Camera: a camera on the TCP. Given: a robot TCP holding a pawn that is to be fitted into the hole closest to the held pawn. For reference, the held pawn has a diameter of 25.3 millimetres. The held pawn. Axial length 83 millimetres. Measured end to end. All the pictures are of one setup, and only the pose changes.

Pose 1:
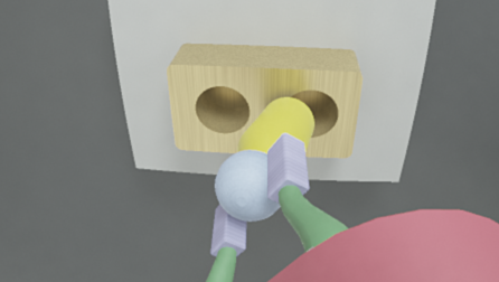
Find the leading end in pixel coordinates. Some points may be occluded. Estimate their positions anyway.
(287, 123)
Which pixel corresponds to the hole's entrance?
(310, 114)
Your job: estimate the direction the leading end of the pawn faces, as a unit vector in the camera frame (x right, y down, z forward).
[0.21, -0.20, 0.96]

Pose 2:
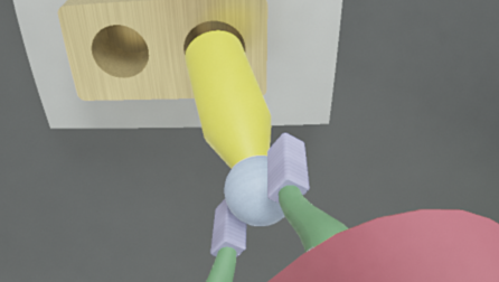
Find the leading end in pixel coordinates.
(213, 54)
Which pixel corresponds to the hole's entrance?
(214, 49)
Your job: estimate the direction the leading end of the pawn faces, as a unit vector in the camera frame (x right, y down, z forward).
[-0.29, -0.66, 0.69]

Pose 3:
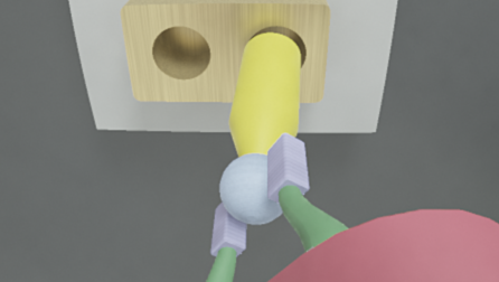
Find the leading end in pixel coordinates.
(271, 56)
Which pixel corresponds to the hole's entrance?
(276, 54)
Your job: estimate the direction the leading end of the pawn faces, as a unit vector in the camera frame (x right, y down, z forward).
[0.08, -0.64, 0.76]

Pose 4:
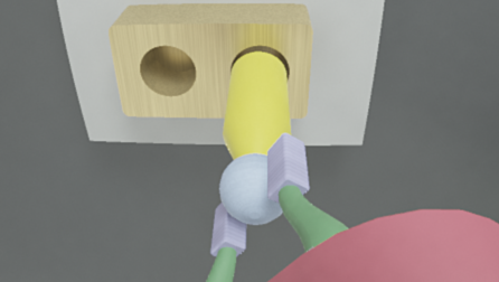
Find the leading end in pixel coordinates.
(258, 76)
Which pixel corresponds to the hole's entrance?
(260, 72)
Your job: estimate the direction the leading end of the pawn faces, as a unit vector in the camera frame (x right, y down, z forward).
[0.00, -0.52, 0.85]

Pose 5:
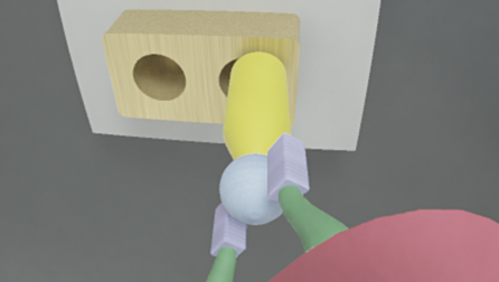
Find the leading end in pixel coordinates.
(258, 76)
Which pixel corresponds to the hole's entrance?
(247, 82)
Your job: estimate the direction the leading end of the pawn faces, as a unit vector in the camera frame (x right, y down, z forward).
[0.00, -0.52, 0.85]
